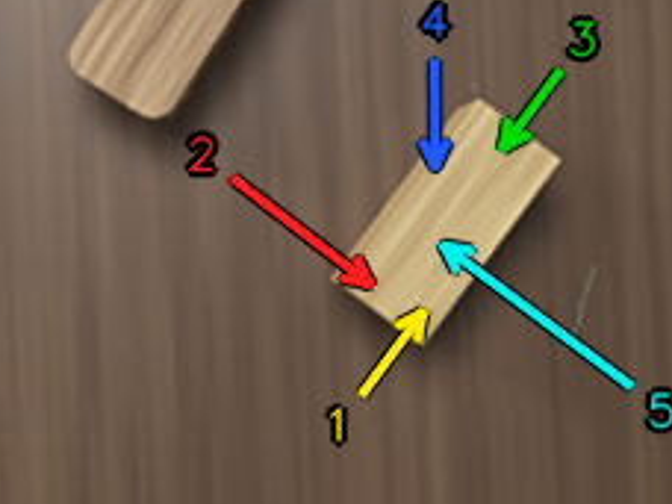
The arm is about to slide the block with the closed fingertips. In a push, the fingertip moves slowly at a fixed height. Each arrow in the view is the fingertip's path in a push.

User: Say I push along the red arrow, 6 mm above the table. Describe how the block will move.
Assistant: It slides, and turns counterclockwise by about 25° (seen from above).

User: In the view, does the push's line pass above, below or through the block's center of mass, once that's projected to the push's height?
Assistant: Below it

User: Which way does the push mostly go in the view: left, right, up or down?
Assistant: right
